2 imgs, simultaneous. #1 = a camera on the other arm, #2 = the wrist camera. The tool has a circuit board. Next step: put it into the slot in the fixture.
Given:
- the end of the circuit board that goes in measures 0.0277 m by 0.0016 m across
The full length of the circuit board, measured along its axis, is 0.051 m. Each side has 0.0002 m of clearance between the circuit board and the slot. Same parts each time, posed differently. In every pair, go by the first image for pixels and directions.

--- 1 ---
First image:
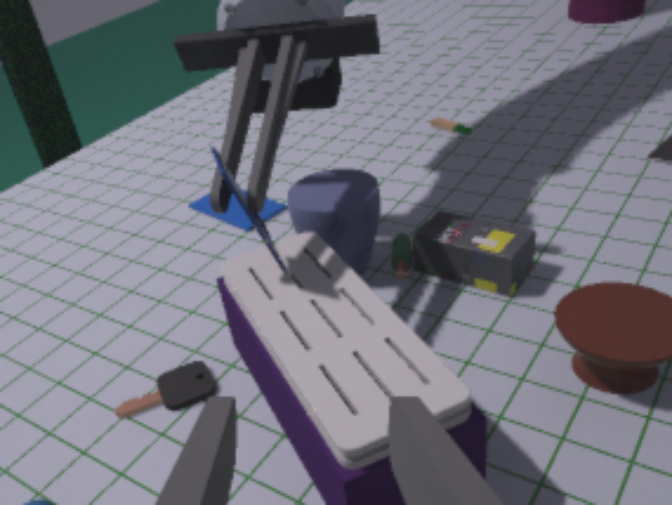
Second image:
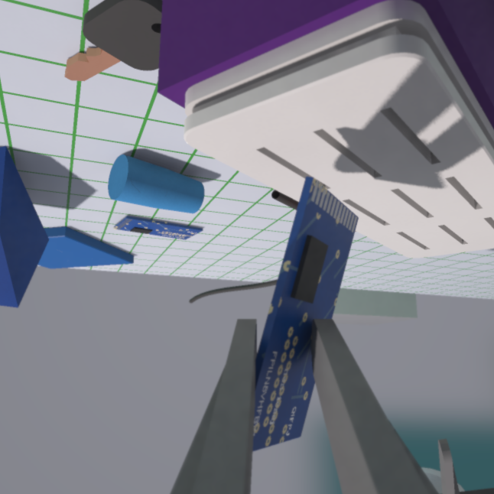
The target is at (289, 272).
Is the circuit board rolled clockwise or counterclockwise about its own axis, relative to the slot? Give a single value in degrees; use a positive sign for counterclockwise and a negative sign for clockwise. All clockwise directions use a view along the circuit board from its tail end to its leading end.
-9
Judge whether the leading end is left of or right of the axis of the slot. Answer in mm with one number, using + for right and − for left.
-3
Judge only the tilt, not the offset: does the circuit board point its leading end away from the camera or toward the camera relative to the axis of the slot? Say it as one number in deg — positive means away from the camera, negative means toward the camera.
+3
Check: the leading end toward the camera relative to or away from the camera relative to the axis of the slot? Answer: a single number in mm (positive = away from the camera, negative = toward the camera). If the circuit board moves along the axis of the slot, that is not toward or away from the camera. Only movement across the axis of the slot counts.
+1
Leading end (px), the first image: (277, 255)

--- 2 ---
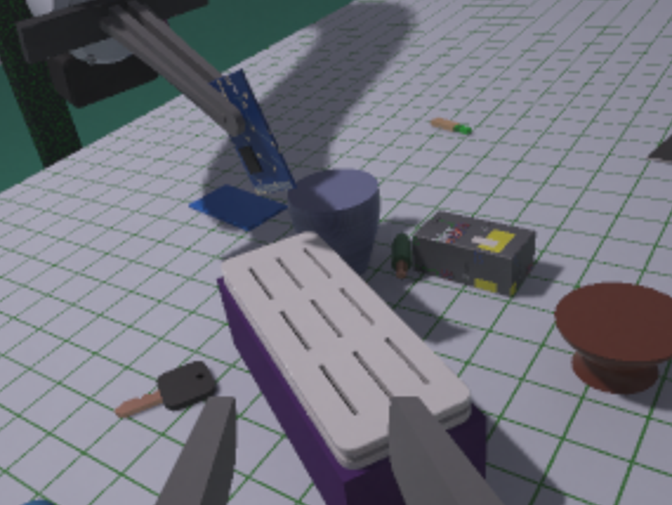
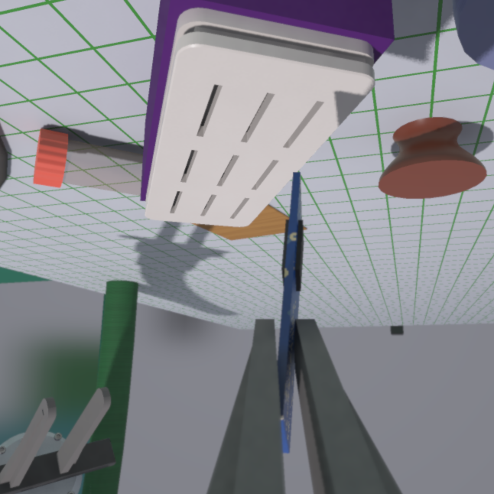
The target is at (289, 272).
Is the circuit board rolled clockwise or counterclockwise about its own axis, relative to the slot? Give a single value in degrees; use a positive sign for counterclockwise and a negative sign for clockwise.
+22
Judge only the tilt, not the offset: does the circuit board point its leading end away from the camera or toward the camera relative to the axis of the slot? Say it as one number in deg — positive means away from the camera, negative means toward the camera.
-13
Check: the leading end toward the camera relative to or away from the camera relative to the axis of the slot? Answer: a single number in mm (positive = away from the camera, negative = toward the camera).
+17
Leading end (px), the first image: (276, 191)

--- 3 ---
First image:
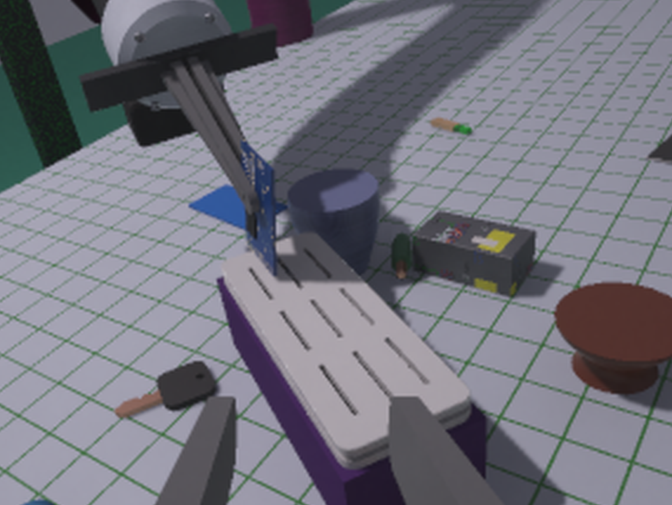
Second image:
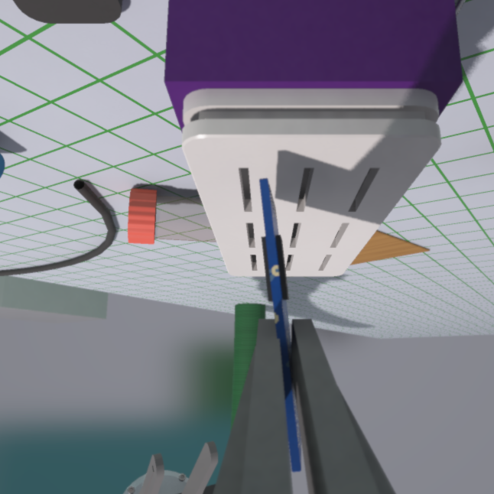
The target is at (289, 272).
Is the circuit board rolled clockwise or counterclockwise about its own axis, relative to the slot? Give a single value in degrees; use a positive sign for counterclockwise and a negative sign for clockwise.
+4
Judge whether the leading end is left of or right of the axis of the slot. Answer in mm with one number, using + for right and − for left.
-11
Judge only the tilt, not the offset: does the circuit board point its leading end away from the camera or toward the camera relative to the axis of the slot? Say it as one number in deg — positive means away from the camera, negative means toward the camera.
+6
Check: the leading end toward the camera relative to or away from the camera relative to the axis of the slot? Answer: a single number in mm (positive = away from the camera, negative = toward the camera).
+8
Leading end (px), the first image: (261, 259)
